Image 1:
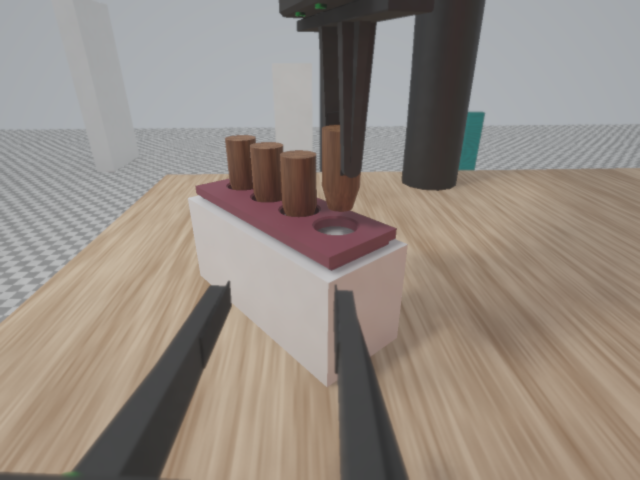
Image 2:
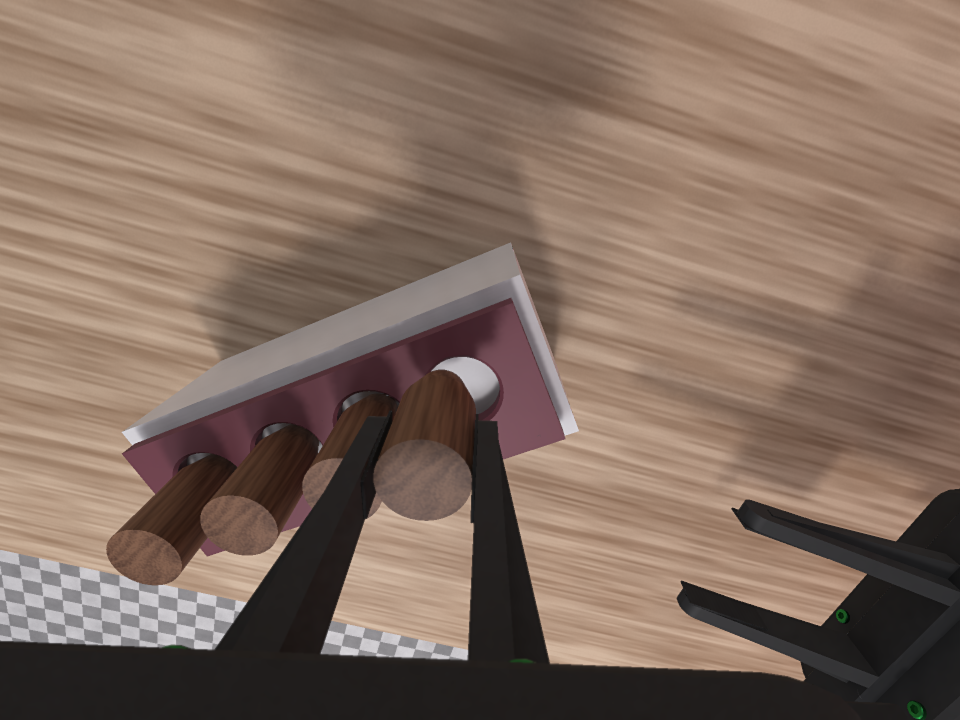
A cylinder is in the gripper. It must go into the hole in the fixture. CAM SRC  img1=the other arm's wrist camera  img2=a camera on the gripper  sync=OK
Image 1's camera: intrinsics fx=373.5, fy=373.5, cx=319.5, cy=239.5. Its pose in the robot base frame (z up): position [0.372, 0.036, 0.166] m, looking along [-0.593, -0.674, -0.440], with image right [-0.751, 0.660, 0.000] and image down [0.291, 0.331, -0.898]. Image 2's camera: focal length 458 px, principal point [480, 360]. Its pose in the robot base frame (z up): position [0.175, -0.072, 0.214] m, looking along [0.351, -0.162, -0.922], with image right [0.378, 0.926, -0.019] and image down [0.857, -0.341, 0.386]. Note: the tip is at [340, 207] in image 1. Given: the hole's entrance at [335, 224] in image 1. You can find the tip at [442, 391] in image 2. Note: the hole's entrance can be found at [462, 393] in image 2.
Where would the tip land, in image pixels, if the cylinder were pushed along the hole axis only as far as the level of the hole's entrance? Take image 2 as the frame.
[444, 379]
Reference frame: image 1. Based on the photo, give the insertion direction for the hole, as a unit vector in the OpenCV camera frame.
[0.00, 0.90, 0.44]
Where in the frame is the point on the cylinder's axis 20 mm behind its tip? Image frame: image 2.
[435, 424]
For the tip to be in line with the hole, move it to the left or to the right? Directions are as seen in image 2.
right
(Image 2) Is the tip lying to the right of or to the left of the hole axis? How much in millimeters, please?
6.5 mm left
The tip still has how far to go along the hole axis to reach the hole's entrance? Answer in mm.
8.2 mm
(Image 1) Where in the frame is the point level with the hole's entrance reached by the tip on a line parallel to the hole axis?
[340, 220]
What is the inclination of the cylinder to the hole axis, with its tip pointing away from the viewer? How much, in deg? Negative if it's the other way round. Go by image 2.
0
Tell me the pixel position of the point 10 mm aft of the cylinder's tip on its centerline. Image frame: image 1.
[340, 190]
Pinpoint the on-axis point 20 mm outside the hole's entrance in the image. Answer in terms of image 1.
[336, 191]
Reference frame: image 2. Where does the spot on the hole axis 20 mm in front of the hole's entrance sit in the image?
[458, 424]
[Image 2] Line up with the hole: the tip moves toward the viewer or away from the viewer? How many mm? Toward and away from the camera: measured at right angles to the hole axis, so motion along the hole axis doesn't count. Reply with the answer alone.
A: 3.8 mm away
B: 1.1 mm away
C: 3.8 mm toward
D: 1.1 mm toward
A
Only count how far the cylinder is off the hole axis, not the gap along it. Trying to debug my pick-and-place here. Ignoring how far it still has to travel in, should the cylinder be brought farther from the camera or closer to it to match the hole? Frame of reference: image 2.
Farther
